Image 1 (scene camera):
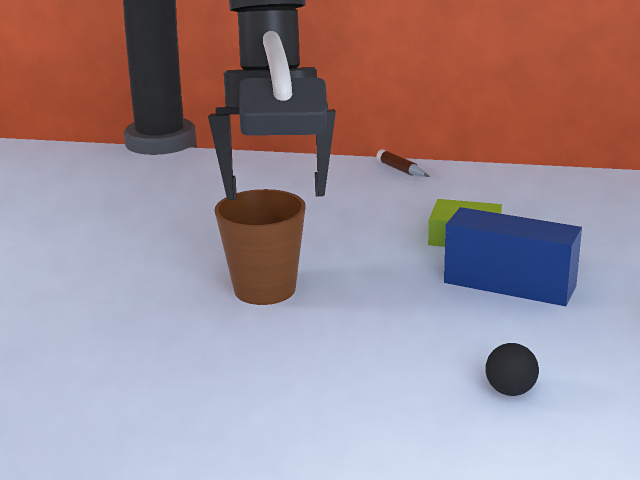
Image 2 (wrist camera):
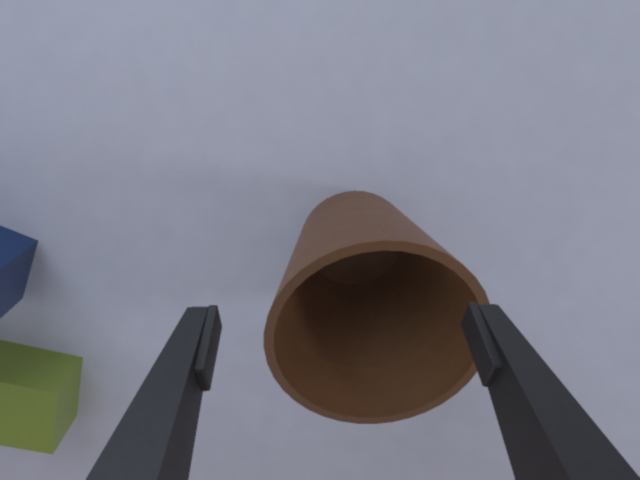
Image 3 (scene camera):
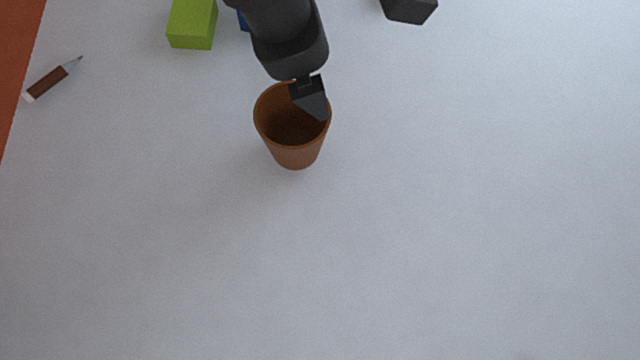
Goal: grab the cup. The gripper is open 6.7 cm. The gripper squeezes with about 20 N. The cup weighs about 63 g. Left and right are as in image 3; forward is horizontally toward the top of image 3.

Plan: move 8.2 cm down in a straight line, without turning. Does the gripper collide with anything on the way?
Yes
